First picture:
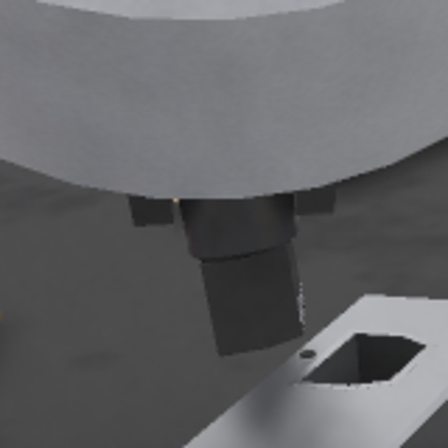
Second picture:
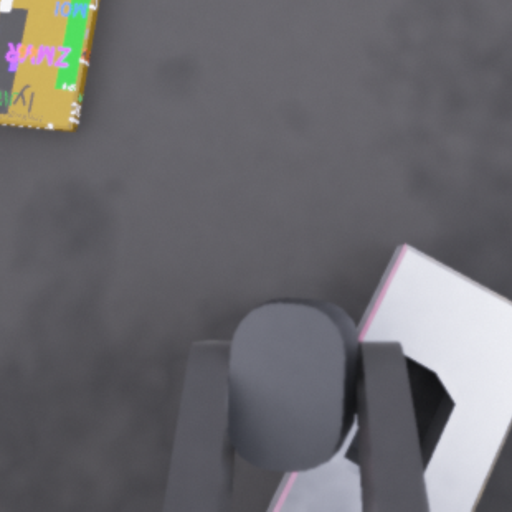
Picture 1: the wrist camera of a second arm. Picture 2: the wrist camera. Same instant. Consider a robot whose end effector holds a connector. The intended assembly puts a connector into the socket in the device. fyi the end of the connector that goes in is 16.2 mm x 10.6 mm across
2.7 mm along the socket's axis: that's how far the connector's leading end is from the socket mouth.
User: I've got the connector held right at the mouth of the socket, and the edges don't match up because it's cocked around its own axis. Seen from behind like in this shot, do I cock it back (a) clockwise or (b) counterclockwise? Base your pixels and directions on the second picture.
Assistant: a
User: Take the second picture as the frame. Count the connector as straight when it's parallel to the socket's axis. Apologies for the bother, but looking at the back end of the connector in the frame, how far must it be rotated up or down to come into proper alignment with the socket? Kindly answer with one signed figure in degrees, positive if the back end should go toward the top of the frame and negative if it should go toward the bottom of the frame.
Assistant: -3°
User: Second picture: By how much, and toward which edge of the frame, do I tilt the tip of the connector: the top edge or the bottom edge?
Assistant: 3° toward the top edge
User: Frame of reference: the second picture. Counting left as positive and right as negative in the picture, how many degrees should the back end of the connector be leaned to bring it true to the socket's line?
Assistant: -5°
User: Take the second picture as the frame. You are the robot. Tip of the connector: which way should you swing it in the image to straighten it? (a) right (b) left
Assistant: b
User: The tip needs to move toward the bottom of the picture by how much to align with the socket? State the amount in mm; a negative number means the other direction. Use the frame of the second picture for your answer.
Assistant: 7.8
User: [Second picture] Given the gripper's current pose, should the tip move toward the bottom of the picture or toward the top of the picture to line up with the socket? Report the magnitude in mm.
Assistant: down, 7.8 mm
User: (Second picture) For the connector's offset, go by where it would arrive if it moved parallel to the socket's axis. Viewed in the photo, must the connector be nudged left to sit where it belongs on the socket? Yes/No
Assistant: No
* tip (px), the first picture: x=263, y=330
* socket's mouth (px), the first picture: x=368, y=360
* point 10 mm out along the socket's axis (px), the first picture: x=361, y=284
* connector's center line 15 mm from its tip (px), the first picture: x=241, y=217
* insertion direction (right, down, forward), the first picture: [0.08, 0.98, 0.21]
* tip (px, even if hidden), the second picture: x=316, y=366
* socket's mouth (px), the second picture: x=404, y=422
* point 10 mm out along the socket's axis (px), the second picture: x=410, y=435
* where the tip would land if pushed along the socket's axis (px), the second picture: x=317, y=364
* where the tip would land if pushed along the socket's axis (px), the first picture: x=265, y=349
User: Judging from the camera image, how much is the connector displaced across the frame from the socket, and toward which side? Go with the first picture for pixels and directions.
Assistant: 12.8 mm toward the left
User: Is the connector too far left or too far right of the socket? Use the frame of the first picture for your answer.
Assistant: left
